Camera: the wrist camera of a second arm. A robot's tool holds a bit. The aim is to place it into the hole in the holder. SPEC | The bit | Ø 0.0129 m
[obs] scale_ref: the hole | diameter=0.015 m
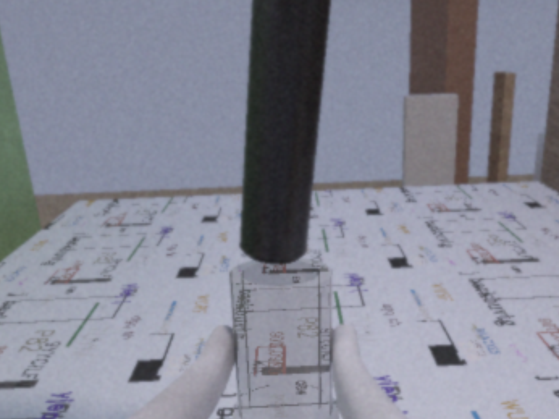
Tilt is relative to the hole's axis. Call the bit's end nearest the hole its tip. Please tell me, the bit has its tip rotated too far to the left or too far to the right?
Too far to the left.
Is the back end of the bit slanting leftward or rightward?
It slants rightward.
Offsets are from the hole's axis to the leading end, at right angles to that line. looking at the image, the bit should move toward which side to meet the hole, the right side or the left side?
the right side
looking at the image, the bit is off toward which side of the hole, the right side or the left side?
the left side
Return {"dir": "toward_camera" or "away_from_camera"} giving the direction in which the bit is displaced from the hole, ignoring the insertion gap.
{"dir": "away_from_camera"}
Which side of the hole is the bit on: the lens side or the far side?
the far side
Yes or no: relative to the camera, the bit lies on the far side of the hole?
Yes
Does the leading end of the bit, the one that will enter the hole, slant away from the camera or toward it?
away
